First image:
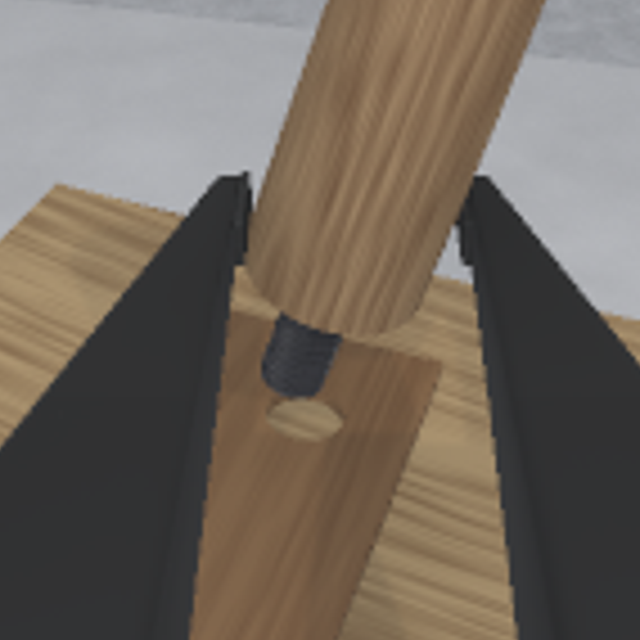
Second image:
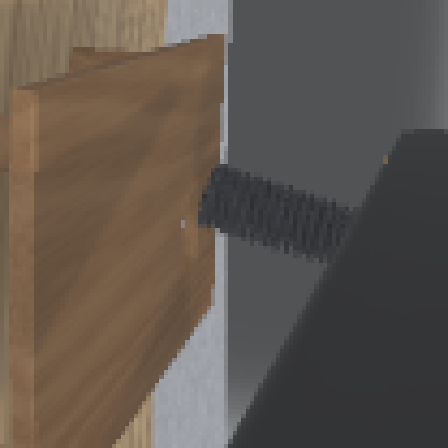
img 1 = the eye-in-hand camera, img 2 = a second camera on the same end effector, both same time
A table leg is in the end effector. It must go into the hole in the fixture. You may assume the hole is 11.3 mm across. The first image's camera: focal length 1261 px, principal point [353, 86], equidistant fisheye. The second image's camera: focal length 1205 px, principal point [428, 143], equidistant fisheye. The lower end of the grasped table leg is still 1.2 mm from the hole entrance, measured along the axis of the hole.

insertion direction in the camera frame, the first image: [-0.09, 0.89, 0.45]
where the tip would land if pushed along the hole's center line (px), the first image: [290, 382]
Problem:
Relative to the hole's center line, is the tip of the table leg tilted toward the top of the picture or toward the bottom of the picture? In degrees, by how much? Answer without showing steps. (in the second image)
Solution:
up, 13°
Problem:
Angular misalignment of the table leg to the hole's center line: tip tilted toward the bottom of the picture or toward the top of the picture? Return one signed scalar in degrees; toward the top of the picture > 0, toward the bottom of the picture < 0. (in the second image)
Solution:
13
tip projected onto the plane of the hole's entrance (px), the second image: [201, 193]
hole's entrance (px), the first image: [305, 413]
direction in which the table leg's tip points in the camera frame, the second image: [-0.95, -0.30, 0.01]
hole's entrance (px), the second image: [191, 231]
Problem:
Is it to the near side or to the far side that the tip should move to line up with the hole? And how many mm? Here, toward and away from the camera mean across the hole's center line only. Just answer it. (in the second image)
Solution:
near side, 5.0 mm
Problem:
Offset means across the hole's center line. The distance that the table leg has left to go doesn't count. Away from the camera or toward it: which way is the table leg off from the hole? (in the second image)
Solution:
away
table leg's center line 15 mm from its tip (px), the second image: [310, 227]
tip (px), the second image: [209, 194]
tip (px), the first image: [291, 376]
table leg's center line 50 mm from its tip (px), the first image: [395, 106]
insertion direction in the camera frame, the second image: [-1.00, -0.08, 0.01]
